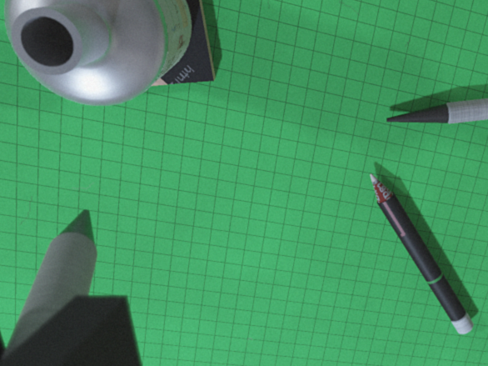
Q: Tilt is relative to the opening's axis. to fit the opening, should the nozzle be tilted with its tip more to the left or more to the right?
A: right
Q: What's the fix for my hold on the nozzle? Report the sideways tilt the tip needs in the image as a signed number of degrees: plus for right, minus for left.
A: 8°
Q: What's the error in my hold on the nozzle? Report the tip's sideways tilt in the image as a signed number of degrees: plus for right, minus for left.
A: -8°
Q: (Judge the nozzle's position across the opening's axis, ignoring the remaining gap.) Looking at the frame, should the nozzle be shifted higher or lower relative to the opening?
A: Higher
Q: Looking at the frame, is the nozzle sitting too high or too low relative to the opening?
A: Too low
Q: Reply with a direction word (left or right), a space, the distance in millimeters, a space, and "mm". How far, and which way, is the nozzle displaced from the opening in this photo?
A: right 2 mm
